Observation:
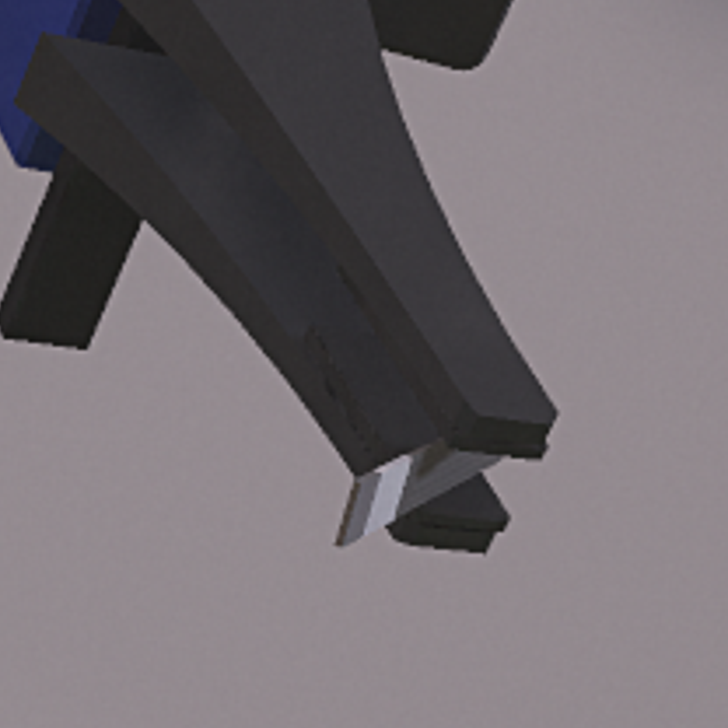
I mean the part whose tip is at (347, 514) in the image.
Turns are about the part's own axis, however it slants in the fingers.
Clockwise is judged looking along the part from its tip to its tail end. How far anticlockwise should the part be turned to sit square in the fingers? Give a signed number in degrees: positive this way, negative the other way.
-9

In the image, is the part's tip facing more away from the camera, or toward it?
Toward
